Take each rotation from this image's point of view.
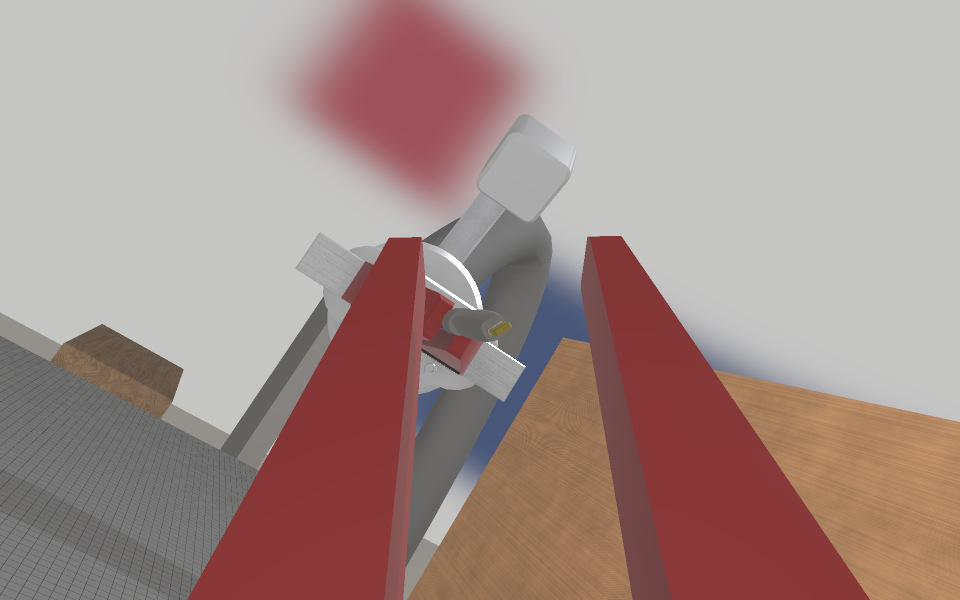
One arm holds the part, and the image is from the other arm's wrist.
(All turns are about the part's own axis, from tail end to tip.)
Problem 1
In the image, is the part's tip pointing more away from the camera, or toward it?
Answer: toward

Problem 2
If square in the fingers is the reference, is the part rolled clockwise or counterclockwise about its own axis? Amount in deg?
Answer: 27 deg clockwise

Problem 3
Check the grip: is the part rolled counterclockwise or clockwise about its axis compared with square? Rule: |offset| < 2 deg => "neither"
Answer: clockwise
